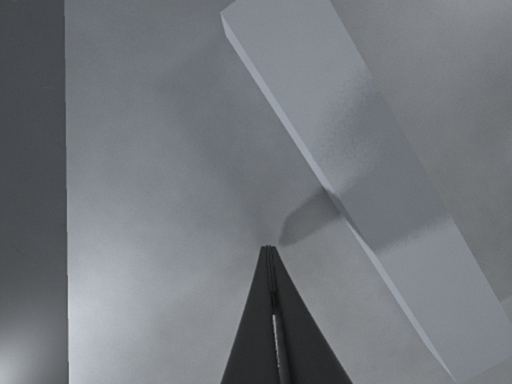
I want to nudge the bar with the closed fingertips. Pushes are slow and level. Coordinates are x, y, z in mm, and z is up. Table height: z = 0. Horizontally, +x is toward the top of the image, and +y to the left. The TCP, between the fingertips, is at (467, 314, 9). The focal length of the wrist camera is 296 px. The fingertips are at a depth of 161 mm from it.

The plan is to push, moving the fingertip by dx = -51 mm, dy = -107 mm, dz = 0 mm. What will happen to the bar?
It slides, and turns counterclockwise by about 10° (seen from above).

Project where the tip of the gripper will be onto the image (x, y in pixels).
(448, 334)

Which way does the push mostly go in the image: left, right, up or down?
right

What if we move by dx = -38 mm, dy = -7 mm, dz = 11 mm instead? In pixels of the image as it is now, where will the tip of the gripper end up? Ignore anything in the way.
(281, 331)
